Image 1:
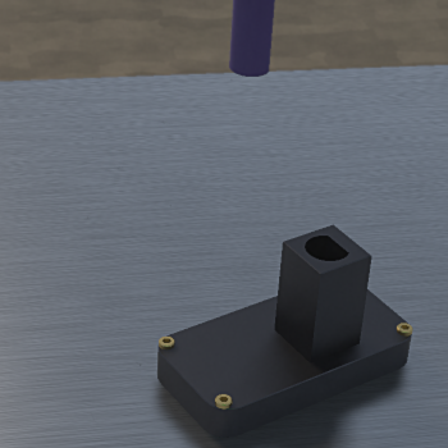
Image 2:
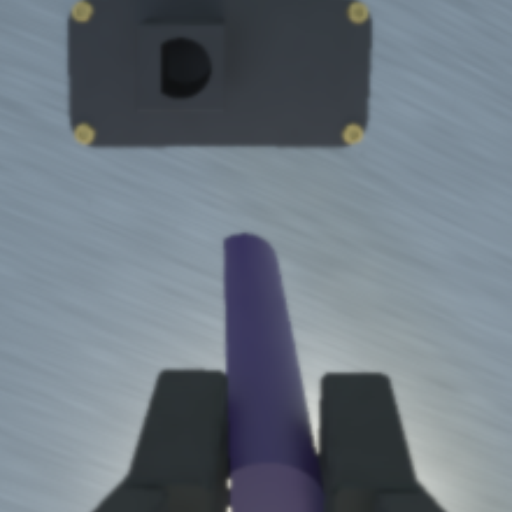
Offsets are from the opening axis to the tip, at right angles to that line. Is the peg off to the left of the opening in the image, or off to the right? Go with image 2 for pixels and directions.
It's off to the right.

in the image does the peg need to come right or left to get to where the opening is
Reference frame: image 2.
left

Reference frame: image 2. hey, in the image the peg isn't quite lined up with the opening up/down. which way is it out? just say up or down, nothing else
down

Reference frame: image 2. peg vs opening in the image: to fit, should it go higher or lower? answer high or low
high

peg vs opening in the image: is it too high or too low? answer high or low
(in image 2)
low
